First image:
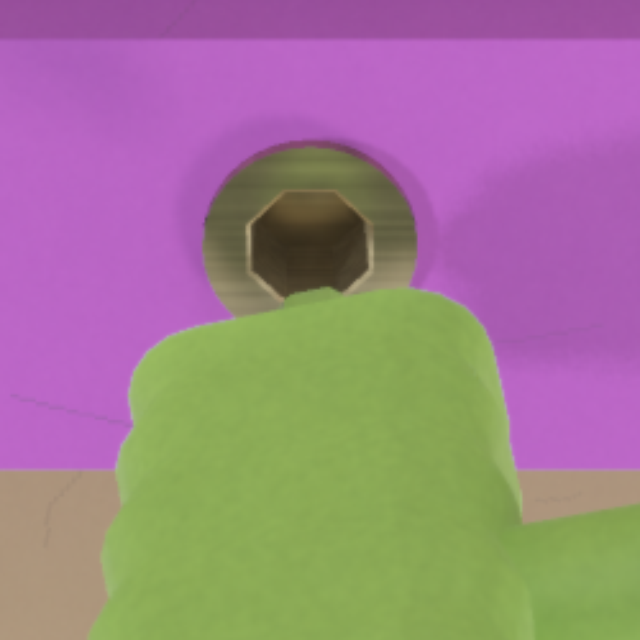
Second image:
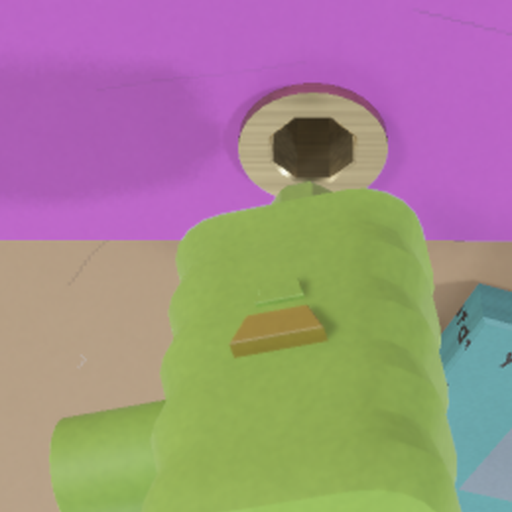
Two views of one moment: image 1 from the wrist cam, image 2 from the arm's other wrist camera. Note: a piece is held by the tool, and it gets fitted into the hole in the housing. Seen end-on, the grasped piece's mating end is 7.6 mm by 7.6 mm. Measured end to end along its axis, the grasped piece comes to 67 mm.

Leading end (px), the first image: (320, 326)
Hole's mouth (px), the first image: (310, 249)
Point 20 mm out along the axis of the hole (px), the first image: (310, 375)
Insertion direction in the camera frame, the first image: [0.00, -0.40, 0.92]
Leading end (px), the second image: (306, 207)
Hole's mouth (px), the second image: (313, 150)
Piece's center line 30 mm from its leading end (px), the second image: (305, 430)
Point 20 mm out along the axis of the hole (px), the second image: (312, 291)
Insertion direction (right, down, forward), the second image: [0.00, -0.70, 0.72]
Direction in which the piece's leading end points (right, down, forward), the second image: [-0.01, -0.59, 0.81]
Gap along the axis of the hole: 10 mm
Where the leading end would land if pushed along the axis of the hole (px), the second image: (306, 140)
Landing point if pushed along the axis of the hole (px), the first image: (319, 267)

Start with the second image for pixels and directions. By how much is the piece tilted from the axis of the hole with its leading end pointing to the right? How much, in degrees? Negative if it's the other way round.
0

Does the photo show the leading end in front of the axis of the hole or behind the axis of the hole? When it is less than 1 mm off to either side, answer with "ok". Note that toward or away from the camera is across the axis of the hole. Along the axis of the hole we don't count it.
In front

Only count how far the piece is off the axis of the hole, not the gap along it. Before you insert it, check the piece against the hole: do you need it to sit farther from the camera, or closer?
Farther

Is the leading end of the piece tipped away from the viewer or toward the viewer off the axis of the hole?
Away

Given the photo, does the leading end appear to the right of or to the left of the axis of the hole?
Left

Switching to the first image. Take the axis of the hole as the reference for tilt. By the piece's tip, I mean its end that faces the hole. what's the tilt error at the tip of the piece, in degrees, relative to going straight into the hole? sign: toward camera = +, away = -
+8°

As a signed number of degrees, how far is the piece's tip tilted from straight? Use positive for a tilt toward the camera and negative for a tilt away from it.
+8°
